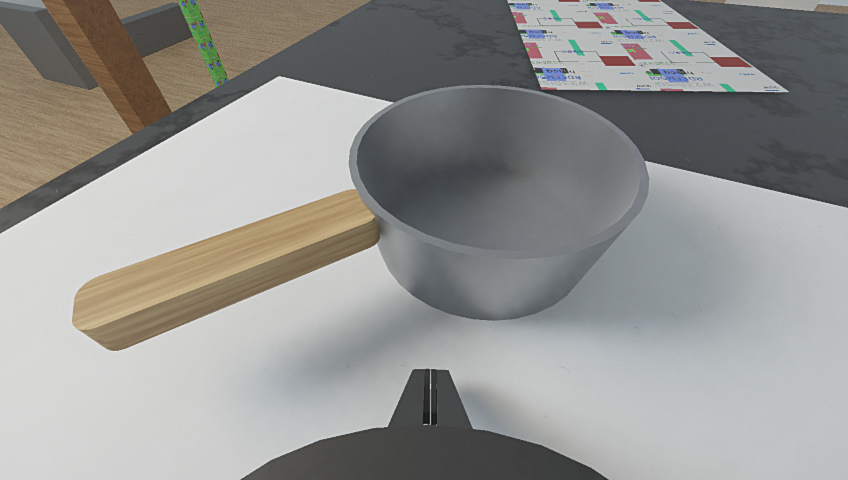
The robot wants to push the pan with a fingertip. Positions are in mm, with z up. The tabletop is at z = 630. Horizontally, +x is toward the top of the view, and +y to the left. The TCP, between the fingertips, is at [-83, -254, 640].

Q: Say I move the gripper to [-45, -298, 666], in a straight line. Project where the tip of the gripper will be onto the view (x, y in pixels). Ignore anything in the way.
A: [540, 251]

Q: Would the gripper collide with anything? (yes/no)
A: yes
